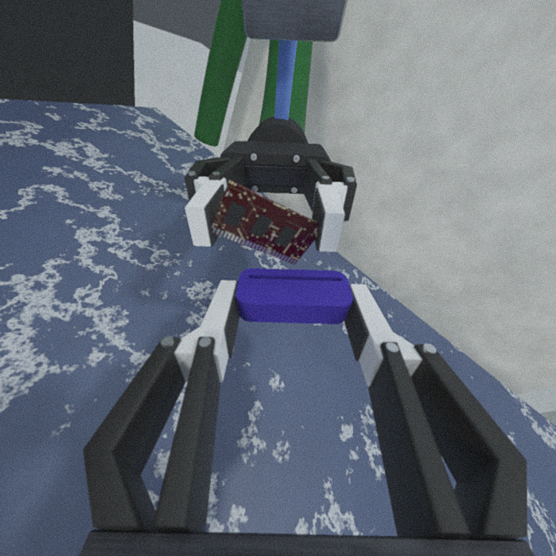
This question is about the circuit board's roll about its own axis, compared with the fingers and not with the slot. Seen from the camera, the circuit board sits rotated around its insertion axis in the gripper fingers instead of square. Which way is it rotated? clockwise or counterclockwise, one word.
counterclockwise
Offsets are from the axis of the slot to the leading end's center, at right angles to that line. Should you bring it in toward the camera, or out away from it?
In toward the camera
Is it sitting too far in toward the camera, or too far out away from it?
Too far out away from it
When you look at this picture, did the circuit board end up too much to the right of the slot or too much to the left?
left
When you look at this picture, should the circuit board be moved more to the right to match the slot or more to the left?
right
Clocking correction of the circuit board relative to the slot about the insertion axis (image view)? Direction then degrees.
CW 2.6 deg
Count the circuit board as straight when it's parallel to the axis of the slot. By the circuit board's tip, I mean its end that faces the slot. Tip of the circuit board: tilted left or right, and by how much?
Left by 27.1°
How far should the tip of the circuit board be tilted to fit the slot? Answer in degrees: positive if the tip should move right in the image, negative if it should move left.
+27.1°
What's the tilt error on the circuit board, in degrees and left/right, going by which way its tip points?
27.1° left
